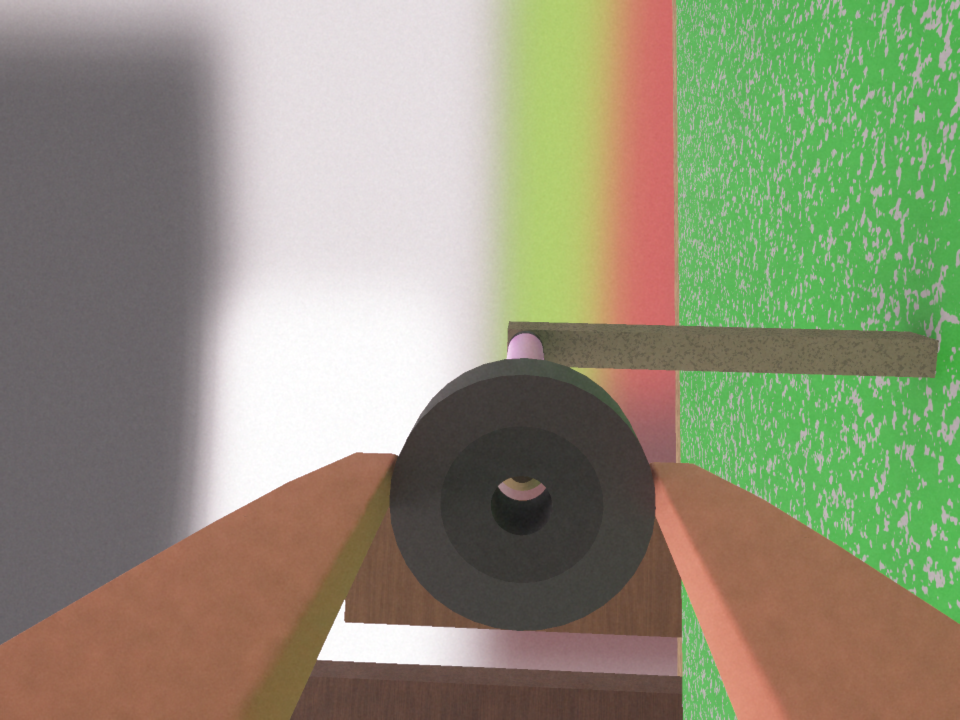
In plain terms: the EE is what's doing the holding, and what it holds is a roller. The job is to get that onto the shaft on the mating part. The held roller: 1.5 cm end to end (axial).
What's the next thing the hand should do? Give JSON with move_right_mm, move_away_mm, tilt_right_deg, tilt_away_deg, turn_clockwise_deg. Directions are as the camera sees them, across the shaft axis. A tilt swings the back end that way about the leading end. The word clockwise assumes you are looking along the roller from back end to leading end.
{"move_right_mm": -0.1, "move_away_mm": 0.0, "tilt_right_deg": 0, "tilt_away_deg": 0, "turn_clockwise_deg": 0}
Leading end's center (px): [522, 474]
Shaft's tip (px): [522, 469]
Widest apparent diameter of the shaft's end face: 29 px
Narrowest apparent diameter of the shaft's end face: 27 px
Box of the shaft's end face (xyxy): [507, 455, 536, 482]
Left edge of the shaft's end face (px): [507, 468]
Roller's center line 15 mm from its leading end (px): [521, 505]
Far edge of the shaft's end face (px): [521, 483]
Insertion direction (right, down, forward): [0.05, -0.16, 0.99]
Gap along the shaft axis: 3 mm
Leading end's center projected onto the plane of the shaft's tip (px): [522, 469]
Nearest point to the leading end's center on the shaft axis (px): [521, 473]
